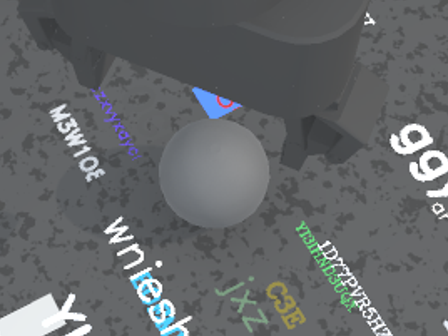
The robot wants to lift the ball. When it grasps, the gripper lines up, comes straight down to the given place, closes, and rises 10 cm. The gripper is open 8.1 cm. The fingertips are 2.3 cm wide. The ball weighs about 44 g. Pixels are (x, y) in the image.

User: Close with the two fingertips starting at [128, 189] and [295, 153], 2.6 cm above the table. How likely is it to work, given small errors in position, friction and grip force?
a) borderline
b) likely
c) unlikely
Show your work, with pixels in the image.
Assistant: Way in: clear.
The fingers overlap it by 2.6 cm from their tips.
Width at the pads: 5.1 cm
Once gripped, the pads press on it head-on.
Weight: about 44 g
Center of mass: [214, 173], 0.1 cm horizontally from the middle of where it's gripped
The pads can hold that.
Answer: b
